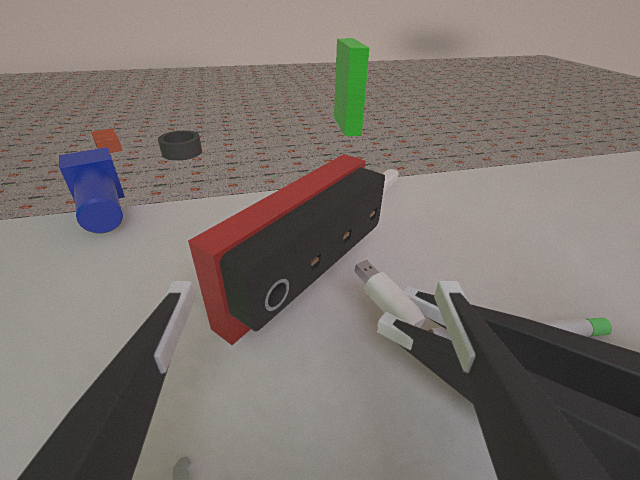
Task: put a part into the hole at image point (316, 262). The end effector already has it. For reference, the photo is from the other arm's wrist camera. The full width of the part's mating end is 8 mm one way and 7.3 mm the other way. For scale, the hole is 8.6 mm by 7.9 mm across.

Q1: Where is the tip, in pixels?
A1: (359, 266)

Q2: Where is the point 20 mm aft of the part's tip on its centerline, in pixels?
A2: (383, 291)

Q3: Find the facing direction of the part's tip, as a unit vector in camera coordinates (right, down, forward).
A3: [-0.55, -0.62, 0.56]

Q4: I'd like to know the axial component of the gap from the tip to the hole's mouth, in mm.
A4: 20.6 mm

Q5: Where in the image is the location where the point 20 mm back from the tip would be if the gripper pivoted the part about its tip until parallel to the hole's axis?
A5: (392, 281)

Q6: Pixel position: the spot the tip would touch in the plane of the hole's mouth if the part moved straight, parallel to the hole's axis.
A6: (329, 251)

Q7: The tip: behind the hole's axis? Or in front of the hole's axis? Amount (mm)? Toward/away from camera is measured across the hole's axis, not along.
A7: behind, 9.7 mm

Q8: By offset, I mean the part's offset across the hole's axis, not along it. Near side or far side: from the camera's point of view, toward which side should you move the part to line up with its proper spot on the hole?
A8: Near side

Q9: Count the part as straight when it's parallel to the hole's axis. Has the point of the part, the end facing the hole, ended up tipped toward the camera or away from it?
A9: Away from it

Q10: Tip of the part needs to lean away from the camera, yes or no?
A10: No

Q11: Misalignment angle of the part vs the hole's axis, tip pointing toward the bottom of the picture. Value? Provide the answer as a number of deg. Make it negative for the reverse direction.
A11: -19

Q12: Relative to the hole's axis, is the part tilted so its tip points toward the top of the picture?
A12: yes

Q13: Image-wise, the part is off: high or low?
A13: High

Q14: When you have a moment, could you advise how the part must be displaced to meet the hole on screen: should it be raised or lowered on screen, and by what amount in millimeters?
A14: Lowered, 9.1 mm

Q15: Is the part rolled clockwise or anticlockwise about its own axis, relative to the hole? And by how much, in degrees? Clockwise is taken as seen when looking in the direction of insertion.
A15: Can't tell exactly from this view: probably between 21 degrees clockwise and 12 degrees anticlockwise. A closer look or another angle would help.
